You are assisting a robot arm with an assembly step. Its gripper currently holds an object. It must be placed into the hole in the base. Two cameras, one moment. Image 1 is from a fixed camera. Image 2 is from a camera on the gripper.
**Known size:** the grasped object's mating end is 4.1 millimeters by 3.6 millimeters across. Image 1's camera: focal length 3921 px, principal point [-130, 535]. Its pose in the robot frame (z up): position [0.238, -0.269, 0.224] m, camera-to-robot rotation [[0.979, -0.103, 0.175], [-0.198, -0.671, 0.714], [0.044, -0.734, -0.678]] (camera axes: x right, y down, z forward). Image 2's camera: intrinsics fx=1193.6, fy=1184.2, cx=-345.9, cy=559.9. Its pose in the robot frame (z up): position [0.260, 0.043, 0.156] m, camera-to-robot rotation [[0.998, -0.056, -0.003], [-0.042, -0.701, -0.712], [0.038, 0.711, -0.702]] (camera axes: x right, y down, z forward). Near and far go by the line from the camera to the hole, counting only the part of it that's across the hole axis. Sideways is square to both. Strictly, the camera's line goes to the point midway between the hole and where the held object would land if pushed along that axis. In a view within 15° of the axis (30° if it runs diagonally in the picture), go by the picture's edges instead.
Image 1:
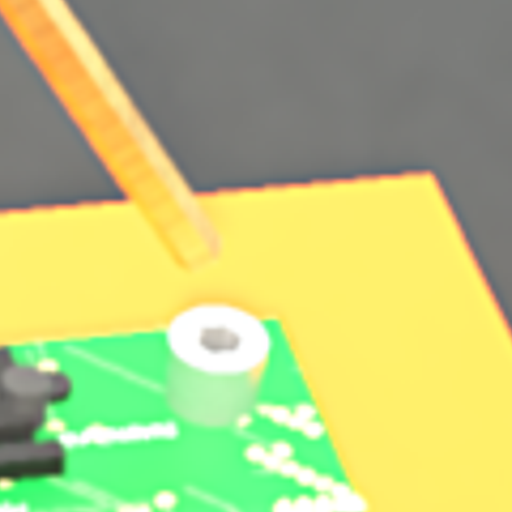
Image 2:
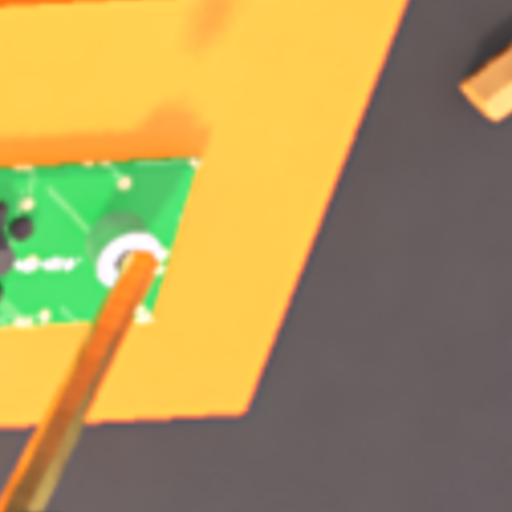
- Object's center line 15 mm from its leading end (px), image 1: [121, 137]
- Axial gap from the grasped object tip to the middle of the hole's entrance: 5.7 mm
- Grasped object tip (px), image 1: [201, 255]
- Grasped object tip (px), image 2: [143, 260]
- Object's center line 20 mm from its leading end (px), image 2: [97, 351]

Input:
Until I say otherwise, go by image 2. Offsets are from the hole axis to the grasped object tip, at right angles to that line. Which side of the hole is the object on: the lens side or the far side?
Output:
the lens side

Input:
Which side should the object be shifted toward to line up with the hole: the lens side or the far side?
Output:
the far side

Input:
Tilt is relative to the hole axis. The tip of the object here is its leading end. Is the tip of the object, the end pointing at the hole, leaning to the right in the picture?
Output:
Yes

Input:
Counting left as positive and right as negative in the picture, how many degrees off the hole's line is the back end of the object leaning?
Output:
26°
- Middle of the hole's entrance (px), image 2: [129, 261]
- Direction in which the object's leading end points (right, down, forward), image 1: [0.47, 0.55, 0.69]
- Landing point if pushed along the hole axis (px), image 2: [128, 236]
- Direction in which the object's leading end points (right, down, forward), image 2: [0.49, -0.66, 0.58]
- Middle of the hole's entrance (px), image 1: [218, 339]
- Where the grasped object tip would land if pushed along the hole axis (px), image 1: [194, 311]
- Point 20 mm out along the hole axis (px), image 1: [246, 137]

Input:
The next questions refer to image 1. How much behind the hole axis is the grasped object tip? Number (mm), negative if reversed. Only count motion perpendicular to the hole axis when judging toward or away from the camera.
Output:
3.1

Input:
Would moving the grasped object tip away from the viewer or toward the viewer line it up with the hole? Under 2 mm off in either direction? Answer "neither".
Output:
Toward
